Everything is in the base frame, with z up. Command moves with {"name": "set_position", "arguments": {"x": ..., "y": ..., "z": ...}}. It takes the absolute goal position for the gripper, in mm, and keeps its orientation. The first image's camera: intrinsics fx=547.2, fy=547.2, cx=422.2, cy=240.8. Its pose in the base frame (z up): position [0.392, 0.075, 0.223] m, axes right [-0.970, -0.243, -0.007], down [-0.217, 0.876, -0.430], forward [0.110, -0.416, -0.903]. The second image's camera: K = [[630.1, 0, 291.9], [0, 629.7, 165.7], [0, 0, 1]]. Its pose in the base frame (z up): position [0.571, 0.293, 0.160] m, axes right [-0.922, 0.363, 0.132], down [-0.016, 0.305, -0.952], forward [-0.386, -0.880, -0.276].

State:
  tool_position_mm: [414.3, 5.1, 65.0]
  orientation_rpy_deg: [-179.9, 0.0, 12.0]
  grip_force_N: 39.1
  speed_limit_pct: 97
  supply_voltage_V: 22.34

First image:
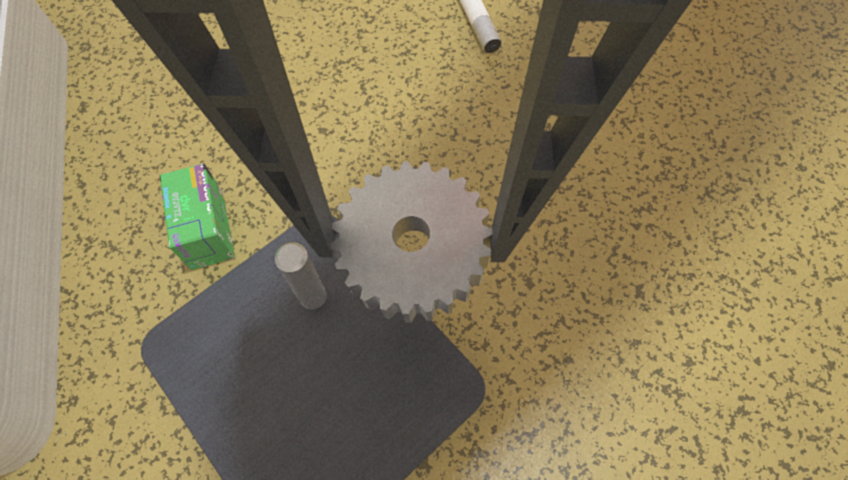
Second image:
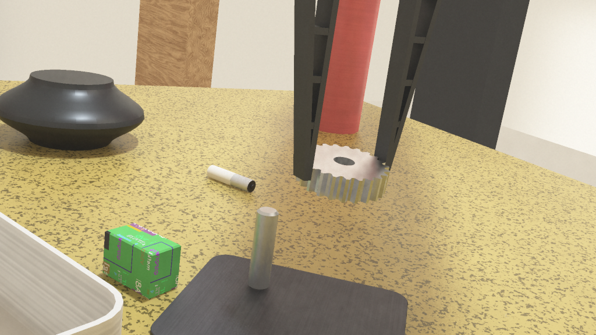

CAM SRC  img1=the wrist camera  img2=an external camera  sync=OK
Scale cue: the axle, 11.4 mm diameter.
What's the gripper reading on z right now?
65.0 mm
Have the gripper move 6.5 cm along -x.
{"name": "set_position", "arguments": {"x": 349.3, "y": 5.1, "z": 65.0}}
